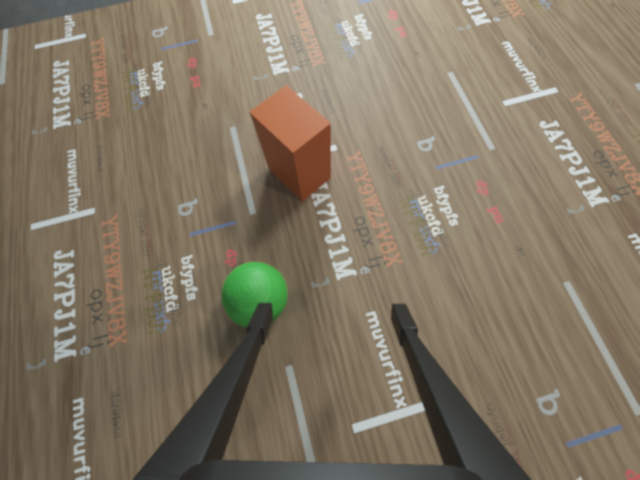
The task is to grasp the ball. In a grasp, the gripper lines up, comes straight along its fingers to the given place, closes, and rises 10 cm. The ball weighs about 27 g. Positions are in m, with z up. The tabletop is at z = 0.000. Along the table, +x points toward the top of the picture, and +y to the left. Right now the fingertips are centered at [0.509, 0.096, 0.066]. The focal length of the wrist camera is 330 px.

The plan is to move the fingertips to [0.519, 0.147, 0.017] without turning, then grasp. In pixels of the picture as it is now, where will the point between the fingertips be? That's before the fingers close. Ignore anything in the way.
[256, 308]

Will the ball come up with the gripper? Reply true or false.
true
